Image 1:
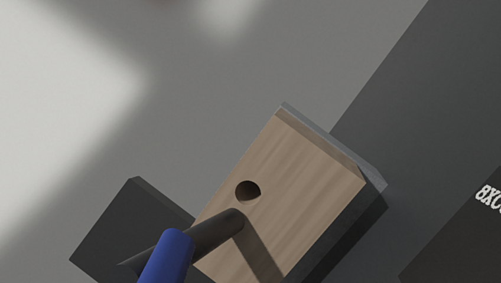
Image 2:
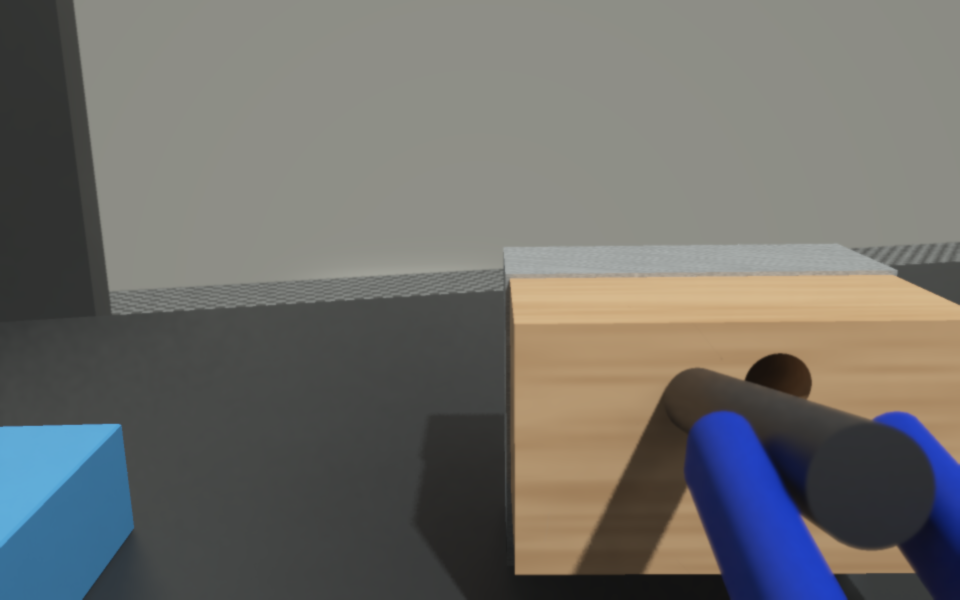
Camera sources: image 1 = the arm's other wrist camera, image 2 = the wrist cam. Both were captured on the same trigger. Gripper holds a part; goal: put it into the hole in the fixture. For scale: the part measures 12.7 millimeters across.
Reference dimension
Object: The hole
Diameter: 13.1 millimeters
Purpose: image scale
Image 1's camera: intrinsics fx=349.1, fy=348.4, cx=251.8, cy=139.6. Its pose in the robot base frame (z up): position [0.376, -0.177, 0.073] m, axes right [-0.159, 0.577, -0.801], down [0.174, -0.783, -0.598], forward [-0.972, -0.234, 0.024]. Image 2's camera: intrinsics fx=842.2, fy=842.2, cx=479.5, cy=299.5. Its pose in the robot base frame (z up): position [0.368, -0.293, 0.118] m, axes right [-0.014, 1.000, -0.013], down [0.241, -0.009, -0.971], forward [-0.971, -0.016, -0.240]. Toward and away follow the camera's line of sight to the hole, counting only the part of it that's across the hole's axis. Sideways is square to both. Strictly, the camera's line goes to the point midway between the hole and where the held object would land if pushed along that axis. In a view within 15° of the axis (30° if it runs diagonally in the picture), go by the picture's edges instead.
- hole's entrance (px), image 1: [247, 193]
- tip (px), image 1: [233, 220]
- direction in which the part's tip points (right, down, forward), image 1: [0.36, -0.03, 0.93]
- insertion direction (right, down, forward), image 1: [0.16, -0.17, 0.97]
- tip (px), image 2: [697, 400]
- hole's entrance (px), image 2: [777, 385]
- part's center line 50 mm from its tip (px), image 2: [782, 442]
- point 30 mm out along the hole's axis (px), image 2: [840, 450]
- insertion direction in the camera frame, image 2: [0.01, -0.24, 0.97]
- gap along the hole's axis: 1.7 mm
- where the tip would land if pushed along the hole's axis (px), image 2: [695, 397]
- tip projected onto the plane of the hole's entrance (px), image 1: [233, 219]
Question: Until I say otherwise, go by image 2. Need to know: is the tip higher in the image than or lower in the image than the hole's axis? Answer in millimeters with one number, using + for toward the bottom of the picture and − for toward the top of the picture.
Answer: 2.6
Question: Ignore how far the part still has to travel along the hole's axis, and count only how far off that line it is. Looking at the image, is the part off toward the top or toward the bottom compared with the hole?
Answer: It's off toward the bottom of the image.
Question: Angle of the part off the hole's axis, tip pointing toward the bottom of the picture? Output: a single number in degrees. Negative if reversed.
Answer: 14
